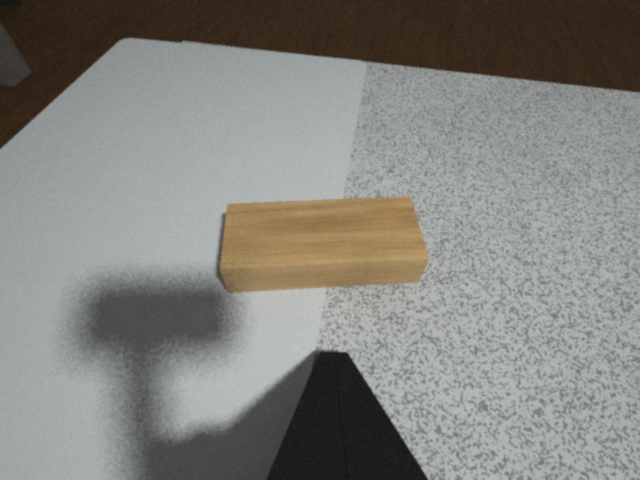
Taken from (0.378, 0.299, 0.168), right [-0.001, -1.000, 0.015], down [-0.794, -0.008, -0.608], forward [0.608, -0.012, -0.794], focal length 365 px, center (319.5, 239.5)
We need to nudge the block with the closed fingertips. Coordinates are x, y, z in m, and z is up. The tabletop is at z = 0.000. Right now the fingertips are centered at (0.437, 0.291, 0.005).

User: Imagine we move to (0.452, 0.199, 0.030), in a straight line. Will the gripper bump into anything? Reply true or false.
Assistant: false

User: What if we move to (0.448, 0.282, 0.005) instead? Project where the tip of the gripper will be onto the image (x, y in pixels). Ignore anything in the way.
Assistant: (351, 332)

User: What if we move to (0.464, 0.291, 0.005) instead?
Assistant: (331, 301)

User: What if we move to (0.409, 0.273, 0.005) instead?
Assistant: (378, 424)

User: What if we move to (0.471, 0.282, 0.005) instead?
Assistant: (349, 290)
